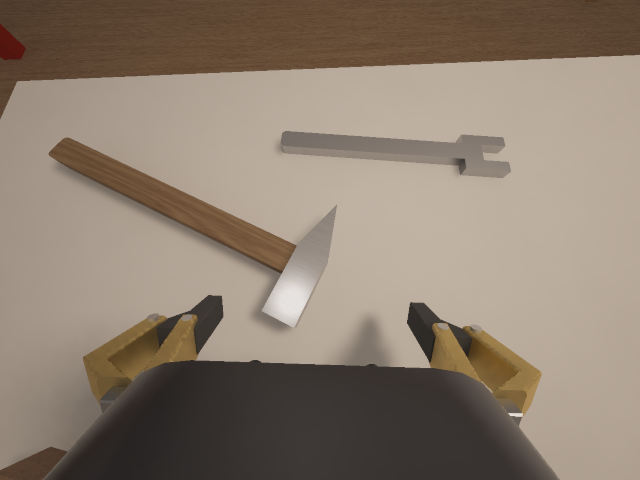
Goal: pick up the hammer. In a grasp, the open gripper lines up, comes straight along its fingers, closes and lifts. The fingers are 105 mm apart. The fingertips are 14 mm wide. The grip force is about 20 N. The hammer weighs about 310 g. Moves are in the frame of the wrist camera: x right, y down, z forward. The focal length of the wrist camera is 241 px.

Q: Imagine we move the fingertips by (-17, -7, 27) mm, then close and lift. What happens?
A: It's held firmly, and lifts cleanly.

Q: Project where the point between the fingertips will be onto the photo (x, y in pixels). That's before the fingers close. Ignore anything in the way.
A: (290, 287)

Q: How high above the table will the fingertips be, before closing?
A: 10 mm
